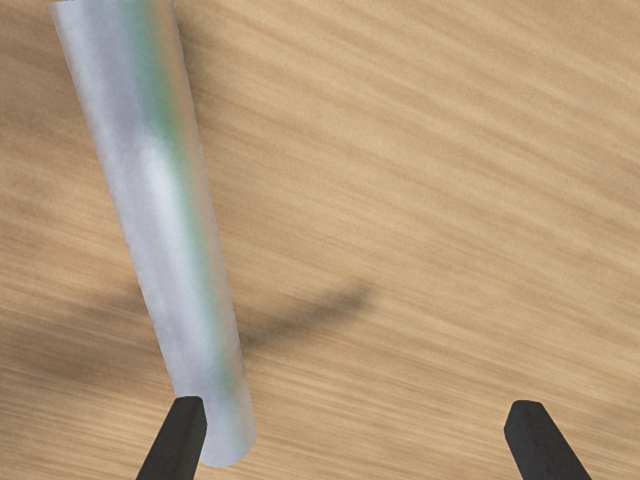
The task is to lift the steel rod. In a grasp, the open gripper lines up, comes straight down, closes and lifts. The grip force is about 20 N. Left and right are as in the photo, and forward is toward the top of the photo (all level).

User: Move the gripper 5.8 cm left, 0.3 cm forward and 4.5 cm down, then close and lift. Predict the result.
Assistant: It slips out of the fingers as they lift.
